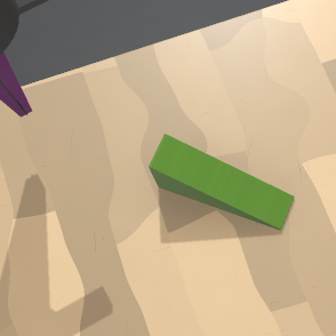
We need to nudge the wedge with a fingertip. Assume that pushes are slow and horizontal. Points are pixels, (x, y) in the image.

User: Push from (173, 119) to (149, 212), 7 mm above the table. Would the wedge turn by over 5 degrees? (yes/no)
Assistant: yes
